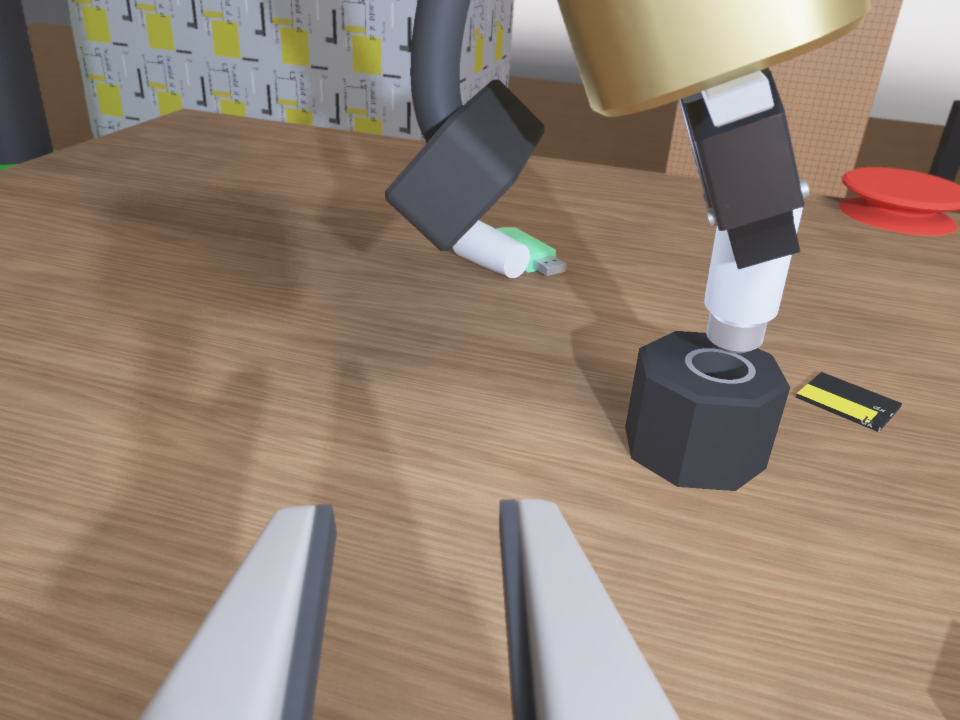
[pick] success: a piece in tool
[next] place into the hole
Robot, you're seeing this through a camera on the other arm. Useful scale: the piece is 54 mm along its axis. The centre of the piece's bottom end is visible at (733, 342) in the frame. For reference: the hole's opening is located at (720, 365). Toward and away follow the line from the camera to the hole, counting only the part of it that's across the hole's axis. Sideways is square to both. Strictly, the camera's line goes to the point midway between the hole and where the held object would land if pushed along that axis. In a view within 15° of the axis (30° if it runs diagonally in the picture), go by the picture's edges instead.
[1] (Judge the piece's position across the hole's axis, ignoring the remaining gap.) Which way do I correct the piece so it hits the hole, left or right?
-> left
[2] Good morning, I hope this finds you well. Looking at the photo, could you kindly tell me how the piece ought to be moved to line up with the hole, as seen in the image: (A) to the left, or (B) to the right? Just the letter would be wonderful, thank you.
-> A
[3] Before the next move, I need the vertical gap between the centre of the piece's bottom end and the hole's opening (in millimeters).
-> 9
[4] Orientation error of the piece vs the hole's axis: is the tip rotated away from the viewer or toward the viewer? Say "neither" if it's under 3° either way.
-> away
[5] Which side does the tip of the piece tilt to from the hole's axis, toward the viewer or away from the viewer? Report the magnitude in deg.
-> 7° away
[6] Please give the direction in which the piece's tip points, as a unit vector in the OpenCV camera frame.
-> [0.02, 0.81, 0.59]
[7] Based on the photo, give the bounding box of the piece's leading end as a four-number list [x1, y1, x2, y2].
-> [713, 331, 753, 353]
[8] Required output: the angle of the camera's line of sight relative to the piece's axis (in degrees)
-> 57
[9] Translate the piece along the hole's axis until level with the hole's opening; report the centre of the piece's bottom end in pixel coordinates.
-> (727, 366)
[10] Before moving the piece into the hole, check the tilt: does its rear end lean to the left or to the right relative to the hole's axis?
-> left
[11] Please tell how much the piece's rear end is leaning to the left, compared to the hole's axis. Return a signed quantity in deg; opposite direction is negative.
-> +2
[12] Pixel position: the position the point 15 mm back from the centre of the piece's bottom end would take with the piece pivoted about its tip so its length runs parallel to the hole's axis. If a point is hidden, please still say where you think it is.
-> (743, 299)
